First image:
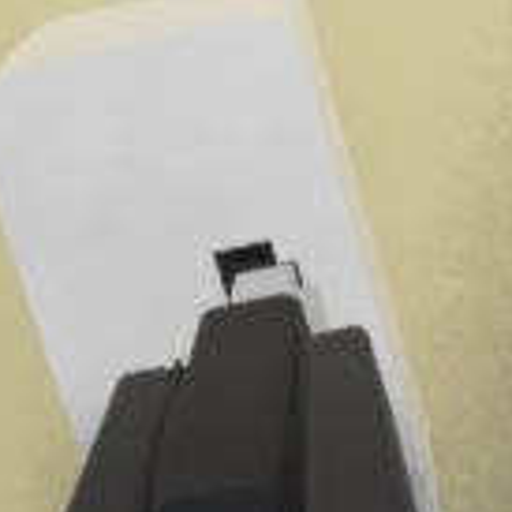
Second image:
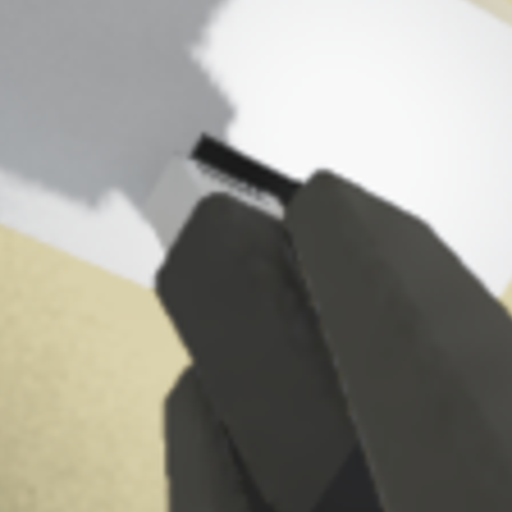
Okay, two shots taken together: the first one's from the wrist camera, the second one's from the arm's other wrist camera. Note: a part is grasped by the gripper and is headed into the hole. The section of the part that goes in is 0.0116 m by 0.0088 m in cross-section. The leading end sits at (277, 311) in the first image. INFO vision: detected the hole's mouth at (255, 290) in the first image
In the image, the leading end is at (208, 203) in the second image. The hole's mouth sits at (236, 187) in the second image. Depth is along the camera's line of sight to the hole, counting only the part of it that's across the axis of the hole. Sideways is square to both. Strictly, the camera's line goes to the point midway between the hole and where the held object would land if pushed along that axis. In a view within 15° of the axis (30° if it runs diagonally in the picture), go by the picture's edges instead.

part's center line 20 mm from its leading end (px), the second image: (269, 296)

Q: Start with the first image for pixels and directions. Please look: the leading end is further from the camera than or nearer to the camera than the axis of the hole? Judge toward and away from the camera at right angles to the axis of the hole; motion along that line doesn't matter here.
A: further

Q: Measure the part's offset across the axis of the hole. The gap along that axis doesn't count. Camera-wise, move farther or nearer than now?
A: Nearer
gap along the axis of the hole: 1.9 mm
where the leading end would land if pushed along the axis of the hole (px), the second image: (203, 195)
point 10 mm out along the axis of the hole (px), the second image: (264, 233)
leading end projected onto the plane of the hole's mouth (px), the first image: (277, 305)

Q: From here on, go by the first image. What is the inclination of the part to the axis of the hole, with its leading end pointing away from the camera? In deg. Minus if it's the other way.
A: -1
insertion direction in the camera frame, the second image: [-0.17, -0.50, 0.85]
